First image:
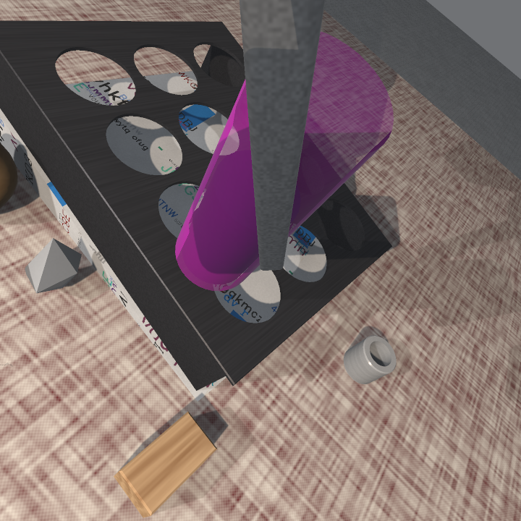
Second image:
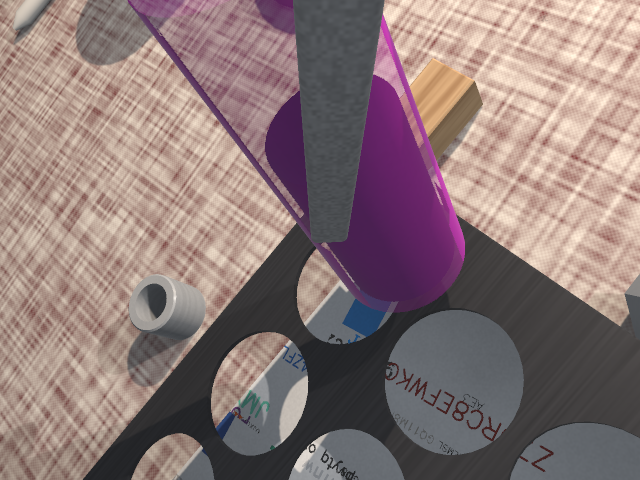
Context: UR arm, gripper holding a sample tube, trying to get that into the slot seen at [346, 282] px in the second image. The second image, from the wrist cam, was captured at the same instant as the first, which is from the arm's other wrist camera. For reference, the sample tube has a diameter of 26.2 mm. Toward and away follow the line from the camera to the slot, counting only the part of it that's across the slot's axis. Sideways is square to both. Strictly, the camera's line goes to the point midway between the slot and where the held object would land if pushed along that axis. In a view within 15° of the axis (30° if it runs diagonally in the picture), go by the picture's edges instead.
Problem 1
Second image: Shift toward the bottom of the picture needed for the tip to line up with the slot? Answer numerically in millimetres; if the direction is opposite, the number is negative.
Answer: 12.3

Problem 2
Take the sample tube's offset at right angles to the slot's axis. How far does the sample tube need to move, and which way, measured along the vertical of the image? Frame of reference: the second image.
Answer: 12.3 mm toward the bottom

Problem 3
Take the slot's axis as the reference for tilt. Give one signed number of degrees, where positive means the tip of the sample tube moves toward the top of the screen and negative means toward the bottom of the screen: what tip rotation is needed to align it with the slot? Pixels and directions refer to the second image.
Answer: 10

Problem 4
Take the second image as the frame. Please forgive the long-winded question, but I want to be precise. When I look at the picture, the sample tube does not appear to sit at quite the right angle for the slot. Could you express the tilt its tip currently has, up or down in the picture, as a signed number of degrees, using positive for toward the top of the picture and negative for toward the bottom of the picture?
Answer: -10°

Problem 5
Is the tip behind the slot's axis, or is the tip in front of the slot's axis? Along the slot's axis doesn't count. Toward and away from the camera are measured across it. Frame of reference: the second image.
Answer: in front

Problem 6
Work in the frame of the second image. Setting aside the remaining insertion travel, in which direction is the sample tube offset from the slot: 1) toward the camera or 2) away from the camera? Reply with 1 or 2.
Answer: 1

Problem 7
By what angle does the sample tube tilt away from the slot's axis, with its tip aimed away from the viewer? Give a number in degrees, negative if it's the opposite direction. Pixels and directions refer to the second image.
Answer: 0
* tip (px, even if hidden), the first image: (214, 254)
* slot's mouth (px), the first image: (249, 285)
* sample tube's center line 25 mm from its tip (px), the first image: (237, 220)
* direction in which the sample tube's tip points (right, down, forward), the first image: [-0.37, 0.34, 0.86]
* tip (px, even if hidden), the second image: (402, 256)
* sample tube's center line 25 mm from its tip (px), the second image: (364, 187)
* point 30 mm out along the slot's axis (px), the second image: (276, 235)
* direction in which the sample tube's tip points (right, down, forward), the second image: [0.37, 0.50, 0.78]
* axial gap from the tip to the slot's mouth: 11.7 mm
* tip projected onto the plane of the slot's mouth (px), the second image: (422, 274)
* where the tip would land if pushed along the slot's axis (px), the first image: (201, 269)
